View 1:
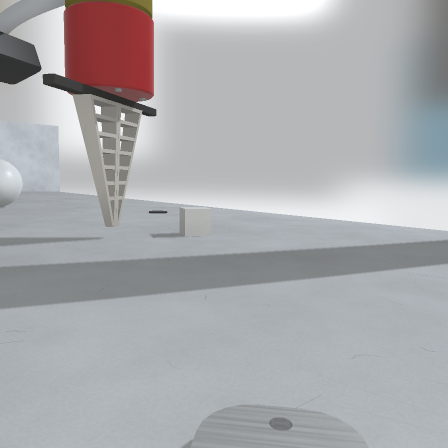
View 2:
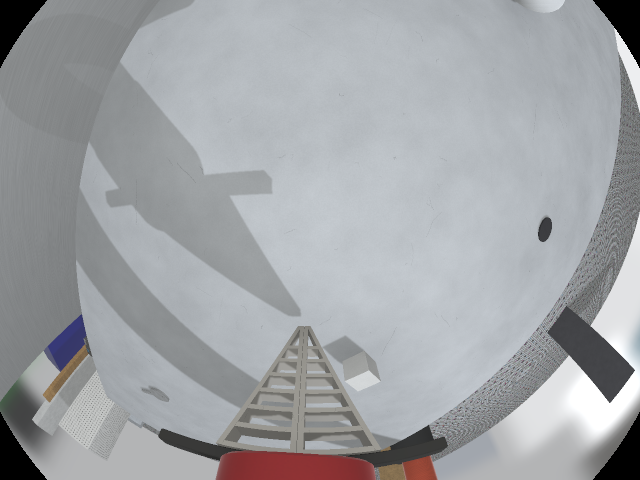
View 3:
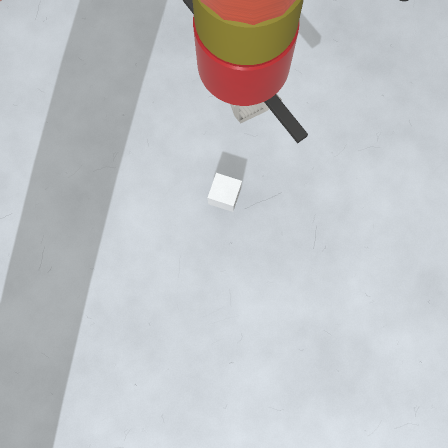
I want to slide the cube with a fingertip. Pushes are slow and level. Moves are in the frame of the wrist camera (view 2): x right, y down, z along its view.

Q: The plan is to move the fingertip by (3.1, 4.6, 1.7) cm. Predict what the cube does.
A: It slides, and turns counterclockwise by about 25° (seen from above).
